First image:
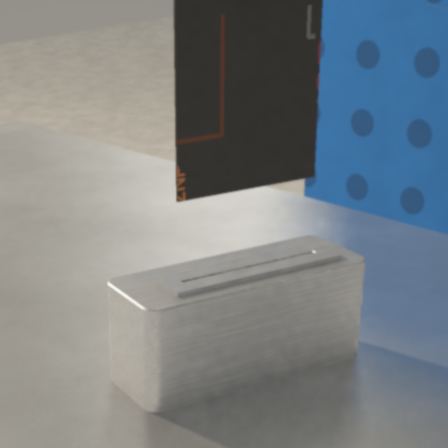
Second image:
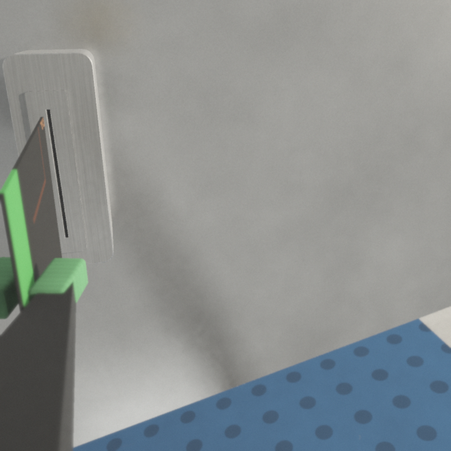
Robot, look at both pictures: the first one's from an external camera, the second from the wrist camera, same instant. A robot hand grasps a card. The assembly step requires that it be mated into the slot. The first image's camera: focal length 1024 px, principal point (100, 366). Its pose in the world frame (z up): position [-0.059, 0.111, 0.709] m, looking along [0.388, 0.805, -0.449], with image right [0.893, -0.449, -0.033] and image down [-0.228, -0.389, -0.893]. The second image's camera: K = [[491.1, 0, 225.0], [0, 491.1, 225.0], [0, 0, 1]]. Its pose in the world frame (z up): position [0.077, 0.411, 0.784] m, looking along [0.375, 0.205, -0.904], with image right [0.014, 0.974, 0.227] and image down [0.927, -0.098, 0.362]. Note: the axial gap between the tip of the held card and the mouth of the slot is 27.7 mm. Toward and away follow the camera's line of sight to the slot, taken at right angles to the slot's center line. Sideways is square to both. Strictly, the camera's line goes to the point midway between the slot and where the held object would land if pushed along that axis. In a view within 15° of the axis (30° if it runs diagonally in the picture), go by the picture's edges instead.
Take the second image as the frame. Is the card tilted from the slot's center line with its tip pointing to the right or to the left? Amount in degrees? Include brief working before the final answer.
Tip at (52, 192)
50 mm back along its center line: (39, 249)
If it were straight, that would be at (34, 249)
The difference has a component of 4.5 px to the right
At about 3.98 px/mm, that's 4.5 / 3.98 = 1.1 mm
Its back end leans asin(1.1 / 50) = 1° that way, so its tip points to the left
=> 1 degree left
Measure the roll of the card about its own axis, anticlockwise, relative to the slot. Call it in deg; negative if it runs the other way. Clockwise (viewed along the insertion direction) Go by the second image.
-1
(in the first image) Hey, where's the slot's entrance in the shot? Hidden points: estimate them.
(250, 266)
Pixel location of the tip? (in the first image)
(247, 189)
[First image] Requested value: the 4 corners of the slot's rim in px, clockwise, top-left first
(183, 280), (310, 251), (312, 252), (185, 281)
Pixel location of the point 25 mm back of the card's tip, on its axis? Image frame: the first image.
(248, 113)
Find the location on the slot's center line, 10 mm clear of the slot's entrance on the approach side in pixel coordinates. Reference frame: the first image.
(250, 238)
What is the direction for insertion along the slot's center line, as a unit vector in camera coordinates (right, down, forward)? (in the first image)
[0.03, 0.89, 0.45]
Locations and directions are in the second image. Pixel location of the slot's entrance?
(58, 176)
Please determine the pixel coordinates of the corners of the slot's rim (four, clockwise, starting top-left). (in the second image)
(46, 112), (50, 112), (68, 235), (65, 235)
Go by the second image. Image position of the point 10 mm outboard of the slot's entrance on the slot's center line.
(55, 183)
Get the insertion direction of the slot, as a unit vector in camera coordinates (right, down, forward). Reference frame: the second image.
[-0.23, -0.36, 0.90]
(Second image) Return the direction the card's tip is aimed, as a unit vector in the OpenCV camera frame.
[-0.25, -0.36, 0.90]
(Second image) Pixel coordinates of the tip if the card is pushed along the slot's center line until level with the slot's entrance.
(58, 172)
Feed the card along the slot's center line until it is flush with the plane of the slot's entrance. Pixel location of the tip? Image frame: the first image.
(244, 266)
